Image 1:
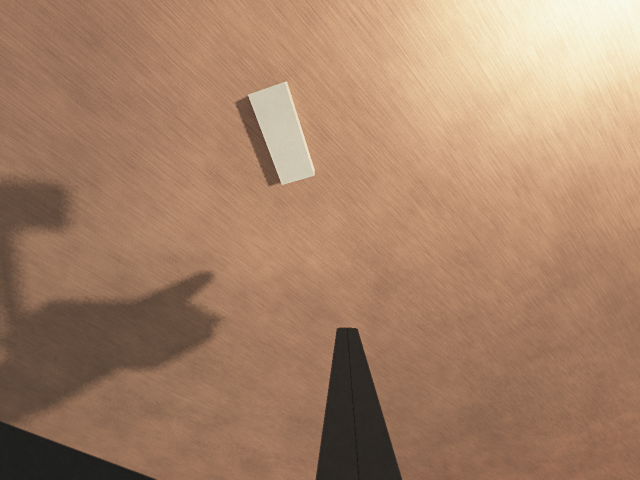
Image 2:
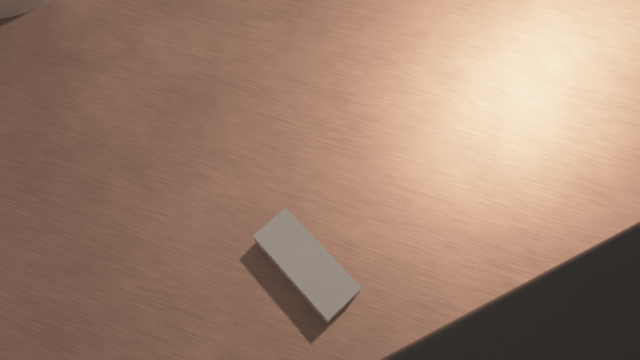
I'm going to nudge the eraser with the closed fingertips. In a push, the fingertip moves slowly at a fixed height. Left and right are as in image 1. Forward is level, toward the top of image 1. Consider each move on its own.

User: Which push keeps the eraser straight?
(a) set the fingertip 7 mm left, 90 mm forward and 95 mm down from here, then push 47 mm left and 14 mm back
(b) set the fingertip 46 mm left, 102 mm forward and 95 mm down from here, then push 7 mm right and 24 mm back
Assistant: (b)

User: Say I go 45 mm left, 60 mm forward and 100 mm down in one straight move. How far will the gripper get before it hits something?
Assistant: About 113 mm

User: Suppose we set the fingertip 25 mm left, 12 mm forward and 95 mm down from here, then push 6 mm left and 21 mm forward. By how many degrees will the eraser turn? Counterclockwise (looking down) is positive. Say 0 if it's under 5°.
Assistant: 0

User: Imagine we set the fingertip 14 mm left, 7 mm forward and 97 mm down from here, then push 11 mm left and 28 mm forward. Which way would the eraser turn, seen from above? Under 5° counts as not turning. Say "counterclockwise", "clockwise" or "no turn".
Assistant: no turn

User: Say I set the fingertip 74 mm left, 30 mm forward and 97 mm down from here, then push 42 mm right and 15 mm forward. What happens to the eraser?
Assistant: It slides, and turns counterclockwise by about 20° (seen from above).

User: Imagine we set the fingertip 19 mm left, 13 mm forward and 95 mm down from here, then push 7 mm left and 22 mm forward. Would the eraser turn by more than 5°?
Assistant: No

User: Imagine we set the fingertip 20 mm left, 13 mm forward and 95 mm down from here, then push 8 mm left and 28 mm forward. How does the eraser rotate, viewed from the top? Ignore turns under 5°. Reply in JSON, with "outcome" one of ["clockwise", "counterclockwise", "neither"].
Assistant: {"outcome": "neither"}

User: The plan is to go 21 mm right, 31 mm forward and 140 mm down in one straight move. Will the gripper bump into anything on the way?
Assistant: Yes
